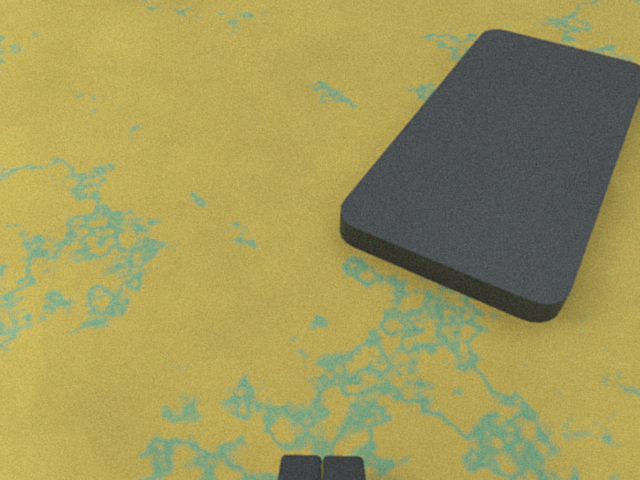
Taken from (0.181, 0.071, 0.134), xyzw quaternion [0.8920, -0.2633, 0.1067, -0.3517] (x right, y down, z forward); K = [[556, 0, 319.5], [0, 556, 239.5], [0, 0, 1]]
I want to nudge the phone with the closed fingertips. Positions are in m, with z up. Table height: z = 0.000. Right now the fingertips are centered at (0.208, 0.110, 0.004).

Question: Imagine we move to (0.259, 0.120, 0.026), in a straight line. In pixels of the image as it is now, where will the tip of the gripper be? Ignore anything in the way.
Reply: (473, 290)

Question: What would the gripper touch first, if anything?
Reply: Nothing
